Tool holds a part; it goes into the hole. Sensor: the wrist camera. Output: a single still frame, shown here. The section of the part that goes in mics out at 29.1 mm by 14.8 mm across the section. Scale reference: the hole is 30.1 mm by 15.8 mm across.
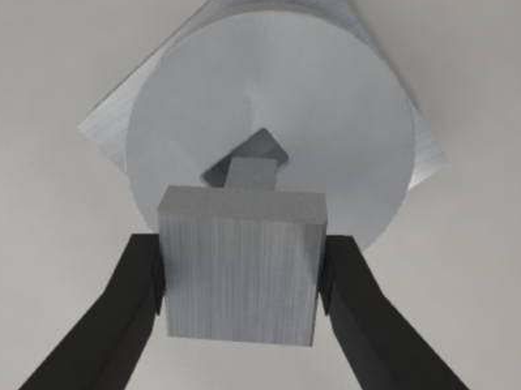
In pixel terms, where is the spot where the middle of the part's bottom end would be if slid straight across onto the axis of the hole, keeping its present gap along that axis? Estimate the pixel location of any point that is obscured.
(245, 190)

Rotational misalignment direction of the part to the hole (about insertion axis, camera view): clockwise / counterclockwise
counterclockwise

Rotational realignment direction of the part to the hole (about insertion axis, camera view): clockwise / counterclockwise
clockwise

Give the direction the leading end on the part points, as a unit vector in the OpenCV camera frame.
[0.09, -0.53, 0.84]

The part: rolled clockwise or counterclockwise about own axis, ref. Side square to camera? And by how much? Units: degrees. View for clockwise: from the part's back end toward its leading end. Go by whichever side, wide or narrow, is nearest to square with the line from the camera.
6° counterclockwise

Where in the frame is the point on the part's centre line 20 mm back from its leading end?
(248, 227)

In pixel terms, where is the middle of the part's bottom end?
(253, 198)

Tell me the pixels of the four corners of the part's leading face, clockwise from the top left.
(231, 157), (277, 159), (272, 236), (231, 233)

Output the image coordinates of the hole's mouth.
(245, 168)

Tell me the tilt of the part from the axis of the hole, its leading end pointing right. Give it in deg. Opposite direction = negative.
5

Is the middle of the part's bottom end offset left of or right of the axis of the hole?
Right

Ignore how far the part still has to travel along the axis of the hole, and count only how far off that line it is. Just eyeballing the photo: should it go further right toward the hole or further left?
It should go further left.

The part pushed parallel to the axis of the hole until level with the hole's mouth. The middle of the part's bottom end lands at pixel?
(252, 176)

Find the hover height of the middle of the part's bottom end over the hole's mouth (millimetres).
18.6

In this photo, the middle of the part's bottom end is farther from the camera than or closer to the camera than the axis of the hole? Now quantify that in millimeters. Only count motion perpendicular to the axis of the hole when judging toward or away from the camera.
3.2 mm farther

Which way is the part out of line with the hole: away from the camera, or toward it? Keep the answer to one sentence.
It is out of line away from the camera.
